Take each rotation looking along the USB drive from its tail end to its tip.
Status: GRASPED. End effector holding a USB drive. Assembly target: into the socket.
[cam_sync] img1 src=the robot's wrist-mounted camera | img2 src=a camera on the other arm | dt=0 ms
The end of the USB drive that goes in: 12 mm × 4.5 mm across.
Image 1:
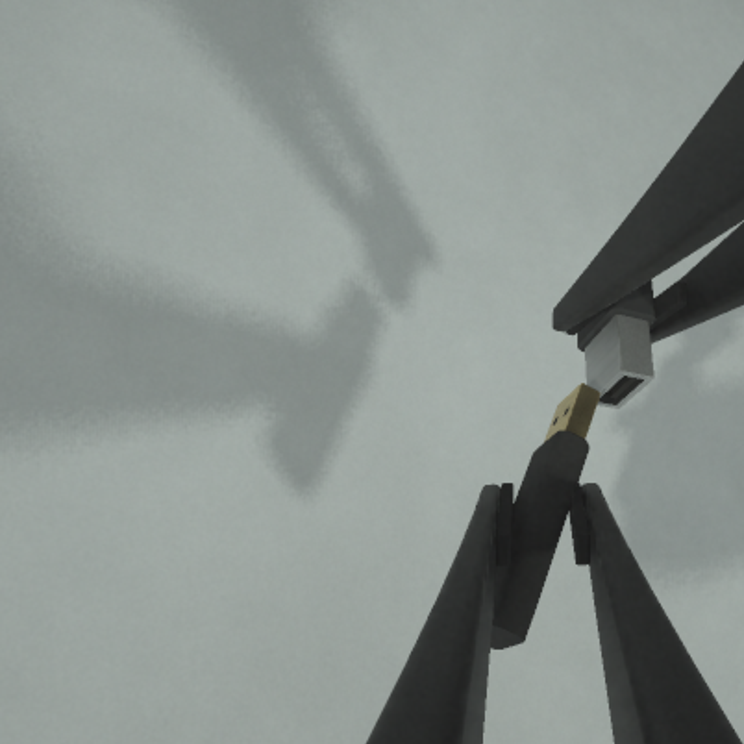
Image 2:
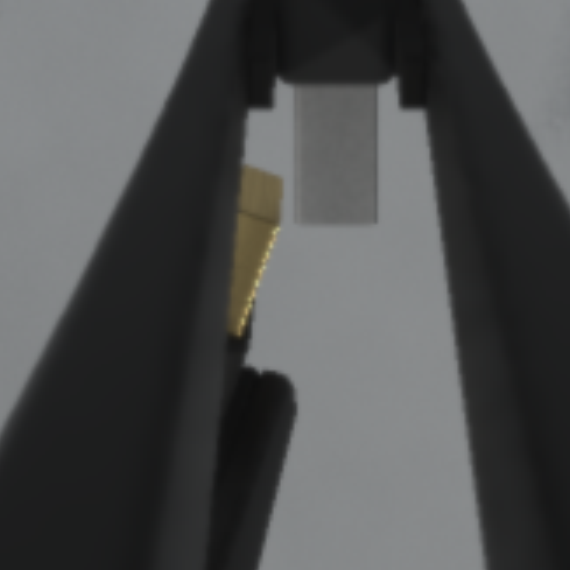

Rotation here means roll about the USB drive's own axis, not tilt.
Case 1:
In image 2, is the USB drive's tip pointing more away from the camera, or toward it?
Toward
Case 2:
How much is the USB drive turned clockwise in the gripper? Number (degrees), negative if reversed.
24
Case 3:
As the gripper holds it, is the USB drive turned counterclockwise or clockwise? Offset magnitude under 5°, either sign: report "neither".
Clockwise
